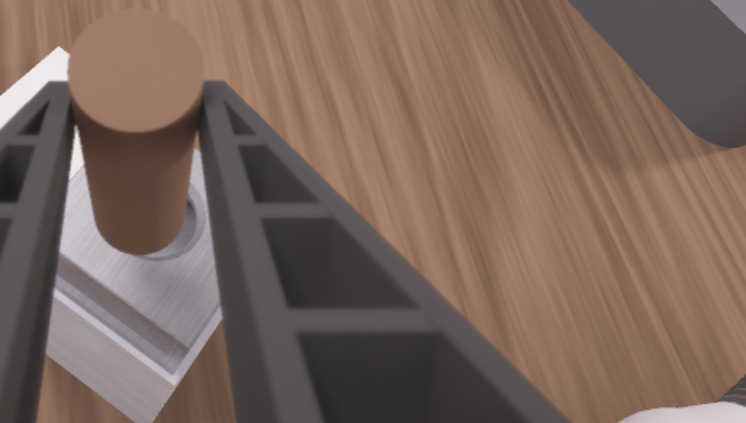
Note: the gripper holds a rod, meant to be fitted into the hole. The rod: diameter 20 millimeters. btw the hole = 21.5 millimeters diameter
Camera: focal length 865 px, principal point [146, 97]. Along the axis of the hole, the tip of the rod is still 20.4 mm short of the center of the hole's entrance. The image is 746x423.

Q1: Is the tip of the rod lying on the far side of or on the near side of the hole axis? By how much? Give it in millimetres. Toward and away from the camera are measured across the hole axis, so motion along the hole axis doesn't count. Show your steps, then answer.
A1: Lower end at [139, 210], hole at [155, 212]
Gap along the axis ≈ 20.4 mm
Pushed straight in, it lands at [129, 246]
Its miss has a component of 40.1 px to the near side
Scale that way ≈ 3.83 px/mm
Offset = 40.1 / 3.83 = 10.5 mm
Final answer: 10.5 mm to the near side
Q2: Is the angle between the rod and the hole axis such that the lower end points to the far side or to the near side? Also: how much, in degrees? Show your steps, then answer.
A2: If it were straight, the rod would be seen about 26° from end-on
It's seen about 17° from end-on
Its tail end leans 26 - 17 = 9° to the near side, so its lower end points to the far side
Final answer: 9° to the far side
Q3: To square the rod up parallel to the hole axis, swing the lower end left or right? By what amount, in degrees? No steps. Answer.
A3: 5° left
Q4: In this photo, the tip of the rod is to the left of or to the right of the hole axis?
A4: Left
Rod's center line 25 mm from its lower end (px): [138, 171]
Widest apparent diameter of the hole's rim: 88 px
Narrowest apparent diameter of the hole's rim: 79 px
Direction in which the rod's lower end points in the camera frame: [0.00, 0.42, 0.91]
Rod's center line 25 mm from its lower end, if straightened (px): [154, 155]
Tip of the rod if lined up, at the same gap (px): [167, 174]
